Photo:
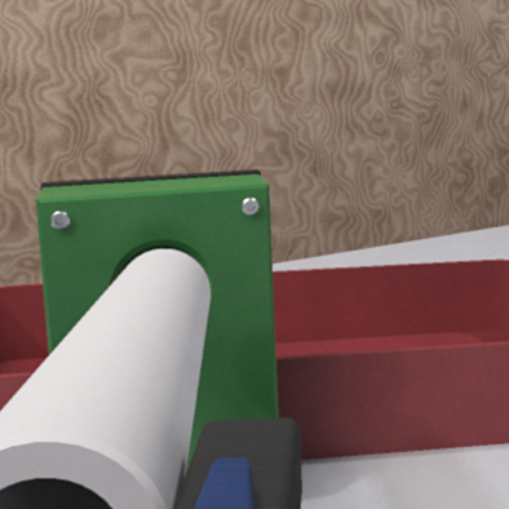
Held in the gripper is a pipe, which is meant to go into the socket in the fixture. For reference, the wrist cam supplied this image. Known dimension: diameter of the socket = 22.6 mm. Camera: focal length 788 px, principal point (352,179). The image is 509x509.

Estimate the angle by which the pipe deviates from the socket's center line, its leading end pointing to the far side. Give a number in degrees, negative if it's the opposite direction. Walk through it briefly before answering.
Leading end at (164,294)
50 mm back along its center line: (140,347)
If it were straight, that would be at (175,373)
The difference has a component of 31.6 px to the near side
At about 5.39 px/mm, that's 31.6 / 5.39 = 5.9 mm
Its rear end leans asin(5.9 / 50) = 7° that way, so its leading end points to the far side
Answer: 7

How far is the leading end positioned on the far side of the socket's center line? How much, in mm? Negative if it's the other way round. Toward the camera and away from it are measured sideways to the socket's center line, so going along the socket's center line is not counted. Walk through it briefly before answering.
Leading end at (164,294), socket at (162,289)
Gap along the axis ≈ 19.1 mm
Pushed straight in, it lands at (161,273)
Its miss has a component of 15.2 px to the near side
Scale that way ≈ 3.7 px/mm
Offset = 15.2 / 3.7 = 4.1 mm
Answer: -4.1

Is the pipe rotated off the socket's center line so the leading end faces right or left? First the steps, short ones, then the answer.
Leading end at (164,294)
50 mm back along its center line: (140,347)
If it were straight, that would be at (175,373)
The difference has a component of 31.5 px left
At about 5.89 px/mm, that's 31.5 / 5.89 = 5.3 mm
Its rear end leans asin(5.3 / 50) = 6° that way, so its leading end points right
Answer: Right
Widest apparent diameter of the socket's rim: 89 px
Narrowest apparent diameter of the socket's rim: 82 px
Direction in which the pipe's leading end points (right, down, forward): [-0.15, -0.04, 0.99]
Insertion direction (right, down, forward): [-0.27, -0.14, 0.95]
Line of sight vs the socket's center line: 16 degrees
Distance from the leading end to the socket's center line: 4.1 mm
